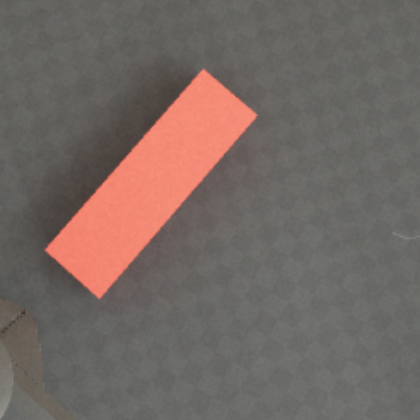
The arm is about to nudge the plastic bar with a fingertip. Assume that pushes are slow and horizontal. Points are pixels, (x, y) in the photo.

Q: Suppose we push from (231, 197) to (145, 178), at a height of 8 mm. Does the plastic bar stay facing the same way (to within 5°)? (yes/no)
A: no
